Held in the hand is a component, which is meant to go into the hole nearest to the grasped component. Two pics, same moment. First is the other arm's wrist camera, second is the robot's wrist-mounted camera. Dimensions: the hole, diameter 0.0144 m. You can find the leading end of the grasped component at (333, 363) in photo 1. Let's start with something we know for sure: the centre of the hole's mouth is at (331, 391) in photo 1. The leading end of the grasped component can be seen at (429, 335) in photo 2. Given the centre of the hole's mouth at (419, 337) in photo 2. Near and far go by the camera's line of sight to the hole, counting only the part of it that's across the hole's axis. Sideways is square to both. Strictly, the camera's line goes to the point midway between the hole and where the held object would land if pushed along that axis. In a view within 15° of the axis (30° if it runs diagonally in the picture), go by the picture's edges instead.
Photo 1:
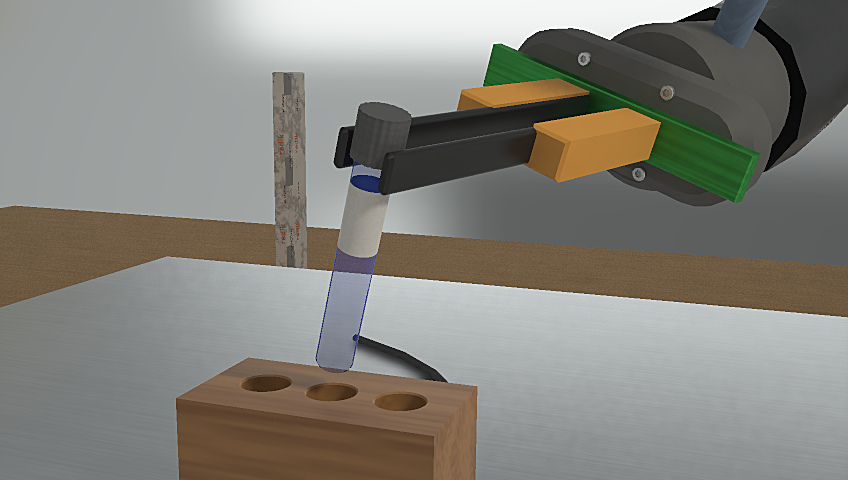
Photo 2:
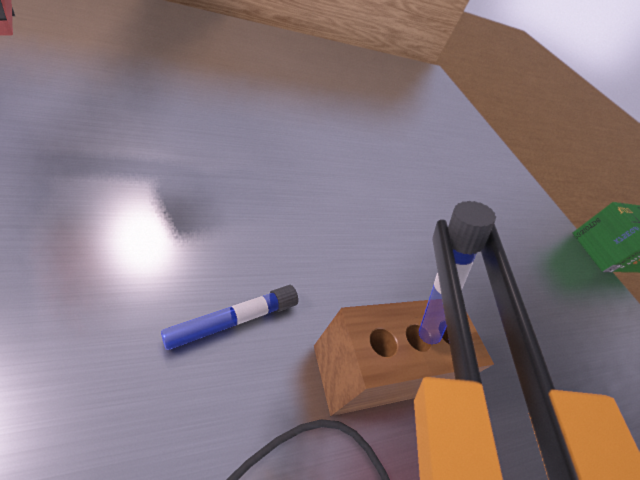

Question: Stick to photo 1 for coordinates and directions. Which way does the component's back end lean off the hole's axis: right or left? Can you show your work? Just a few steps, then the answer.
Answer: Tip at (333, 363)
50 mm back along its center line: (365, 208)
If it were straight, that would be at (332, 190)
The difference has a component of 32.3 px right
At about 3.7 px/mm, that's 32.3 / 3.7 = 8.7 mm
Its back end leans asin(8.7 / 50) = 10° that way, so its tip points left
Answer: Right
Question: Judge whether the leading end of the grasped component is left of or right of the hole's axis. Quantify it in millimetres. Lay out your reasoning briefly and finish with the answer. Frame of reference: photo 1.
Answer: Tip at (333, 363), hole at (331, 391)
Gap along the axis ≈ 7.8 mm
Pushed straight in, it lands at (334, 389)
Its miss has a component of 2.6 px right
Scale that way ≈ 3.49 px/mm
Offset = 2.6 / 3.49 = 0.7 mm
Answer: Right, 0.7 mm
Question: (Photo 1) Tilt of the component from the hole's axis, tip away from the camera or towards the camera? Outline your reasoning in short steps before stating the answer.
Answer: If it were straight, the component would be seen about 72° from end-on
It's seen about 56° from end-on
Its back end leans 72 - 56 = 16° towards the camera, so its tip points away from the camera
Answer: Away
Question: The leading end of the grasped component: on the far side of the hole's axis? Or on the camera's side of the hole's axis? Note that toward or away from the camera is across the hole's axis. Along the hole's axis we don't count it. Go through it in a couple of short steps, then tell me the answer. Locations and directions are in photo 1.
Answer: Photo 1: tip at (333, 363), hole at (331, 391)
Photo 2: tip at (429, 335), hole at (419, 337)
Let g be the gap along the axis, d the offset away from photo 1's camera, and s the offset to the right in photo 1
s ≈ 0.8 mm
In photo 1 it looks 8.1 mm out along the axis: 0.94 g + 0.34 d = 8.1
In photo 2 it looks 2.2 mm across the axis (down is positive): 1.0 d + 0.03 s = 2.2
Solving: g = 7.8 mm, d = 2.2 mm
Answer: Far side
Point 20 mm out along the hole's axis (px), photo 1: (330, 324)
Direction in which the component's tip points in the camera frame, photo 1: [-0.21, 0.88, 0.43]
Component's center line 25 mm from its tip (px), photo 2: (440, 304)
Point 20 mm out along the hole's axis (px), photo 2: (441, 319)
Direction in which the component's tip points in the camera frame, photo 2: [0.02, 0.72, 0.69]
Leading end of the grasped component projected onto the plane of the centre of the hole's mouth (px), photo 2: (421, 341)
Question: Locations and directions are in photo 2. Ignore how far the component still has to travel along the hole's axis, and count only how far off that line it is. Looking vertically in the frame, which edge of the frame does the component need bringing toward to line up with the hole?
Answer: The top edge
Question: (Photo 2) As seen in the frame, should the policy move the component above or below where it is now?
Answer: Above
